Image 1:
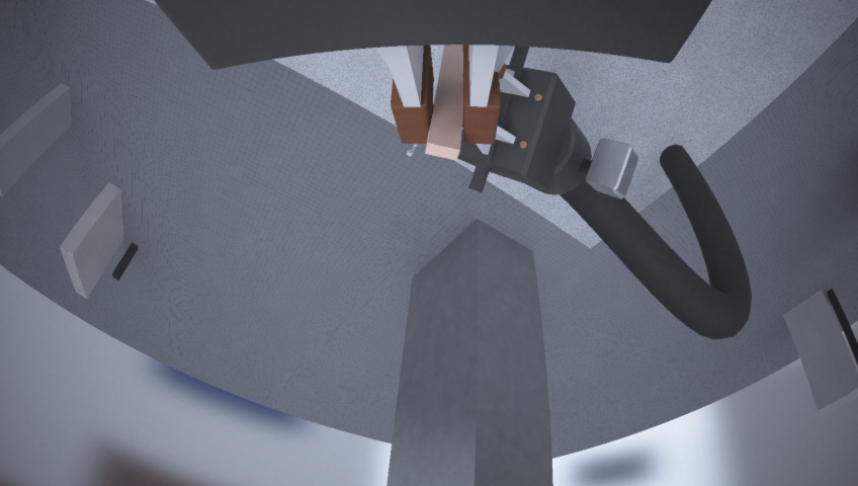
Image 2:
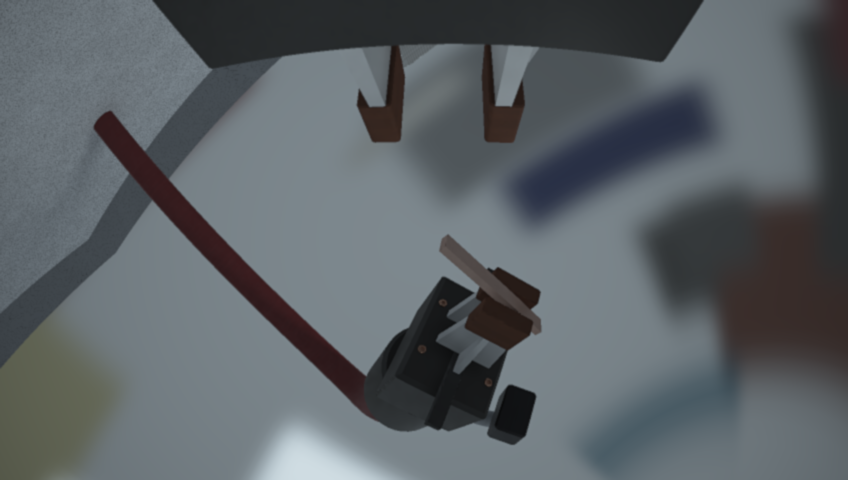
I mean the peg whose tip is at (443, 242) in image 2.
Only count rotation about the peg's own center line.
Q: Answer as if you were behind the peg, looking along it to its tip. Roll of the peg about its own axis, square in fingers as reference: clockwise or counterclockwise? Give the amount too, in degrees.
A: Clockwise, 14 deg
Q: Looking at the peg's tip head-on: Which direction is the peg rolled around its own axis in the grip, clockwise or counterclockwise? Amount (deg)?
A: Counterclockwise, 14 deg
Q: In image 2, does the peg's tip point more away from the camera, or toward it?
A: Toward
